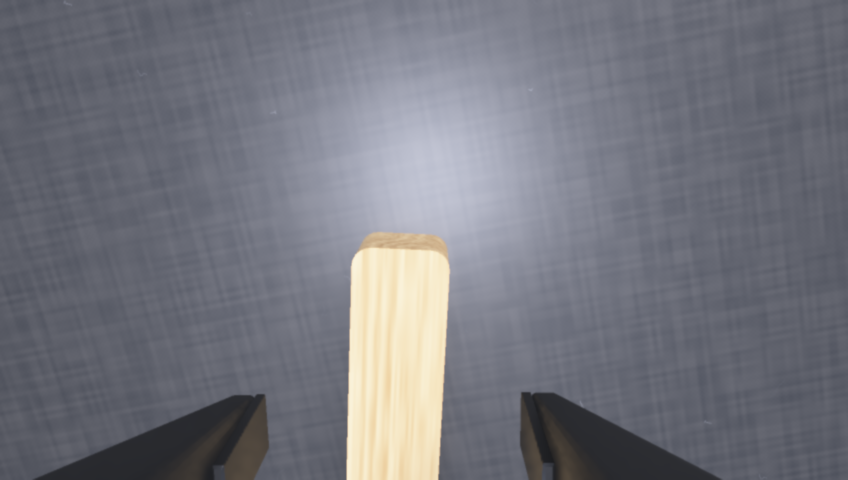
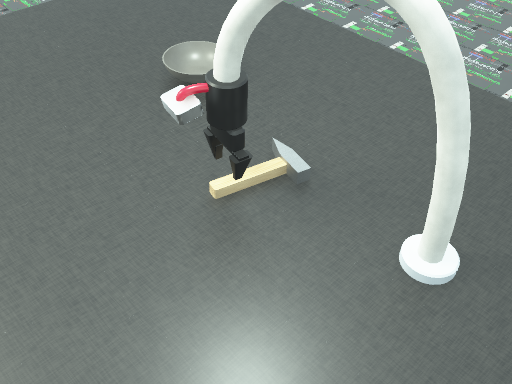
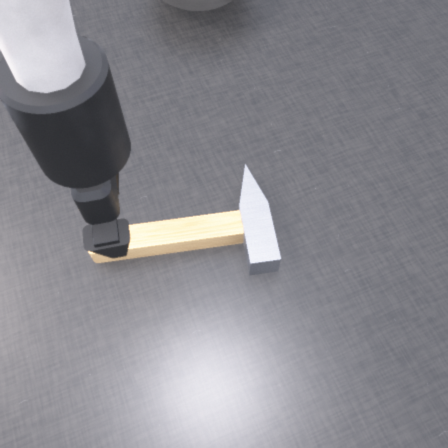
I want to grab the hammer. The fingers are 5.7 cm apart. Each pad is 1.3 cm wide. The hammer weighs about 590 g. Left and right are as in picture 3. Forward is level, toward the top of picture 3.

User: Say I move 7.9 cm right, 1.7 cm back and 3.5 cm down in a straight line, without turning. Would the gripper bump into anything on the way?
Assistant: Yes
